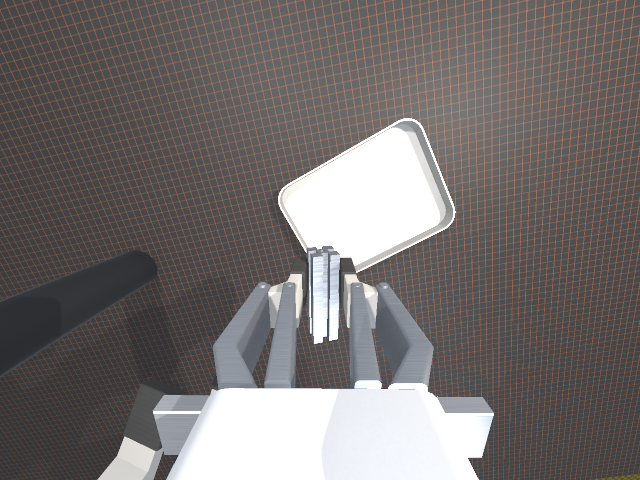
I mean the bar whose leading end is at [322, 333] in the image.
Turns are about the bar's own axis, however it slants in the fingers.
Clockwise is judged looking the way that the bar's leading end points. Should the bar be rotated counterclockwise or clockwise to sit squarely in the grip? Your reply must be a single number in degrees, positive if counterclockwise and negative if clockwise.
-17
